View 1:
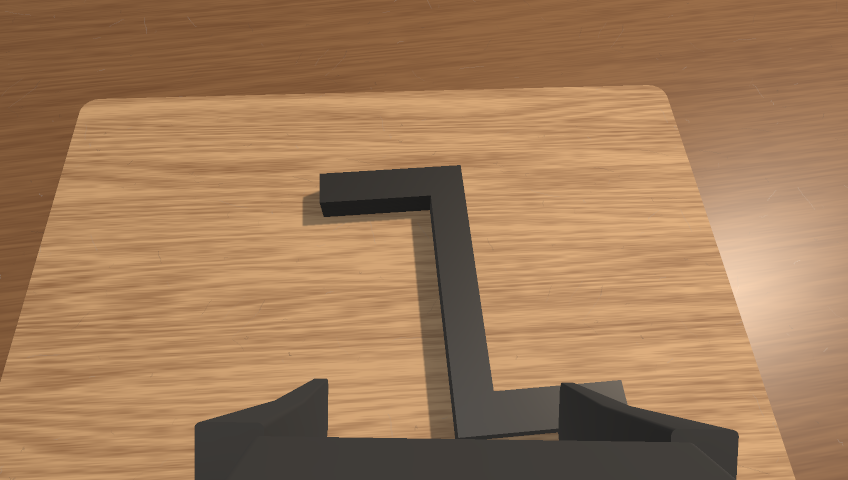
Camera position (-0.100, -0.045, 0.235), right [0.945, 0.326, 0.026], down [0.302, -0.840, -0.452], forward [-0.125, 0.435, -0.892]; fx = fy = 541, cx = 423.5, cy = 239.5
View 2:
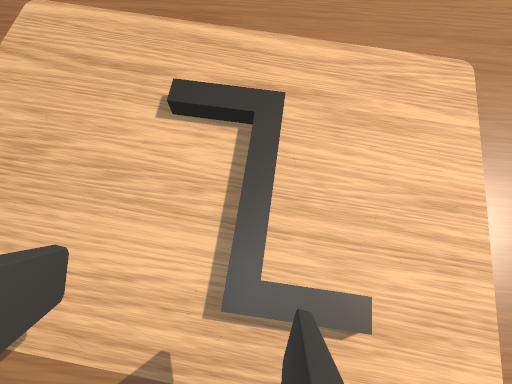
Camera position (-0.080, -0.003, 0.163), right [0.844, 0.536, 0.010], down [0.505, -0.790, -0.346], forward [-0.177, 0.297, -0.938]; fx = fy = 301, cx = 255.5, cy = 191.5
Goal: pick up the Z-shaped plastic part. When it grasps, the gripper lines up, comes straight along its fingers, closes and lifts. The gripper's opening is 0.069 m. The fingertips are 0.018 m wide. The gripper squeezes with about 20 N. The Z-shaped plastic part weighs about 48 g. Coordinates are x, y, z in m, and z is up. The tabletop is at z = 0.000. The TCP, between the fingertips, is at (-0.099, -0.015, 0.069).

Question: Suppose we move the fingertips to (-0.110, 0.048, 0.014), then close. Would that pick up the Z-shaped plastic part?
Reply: Yes.

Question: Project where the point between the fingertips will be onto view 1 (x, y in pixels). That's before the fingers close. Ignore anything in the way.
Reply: (457, 282)

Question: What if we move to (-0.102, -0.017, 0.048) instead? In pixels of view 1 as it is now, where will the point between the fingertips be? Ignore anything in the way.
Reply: (430, 420)

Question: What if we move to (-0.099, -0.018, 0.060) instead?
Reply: (439, 421)
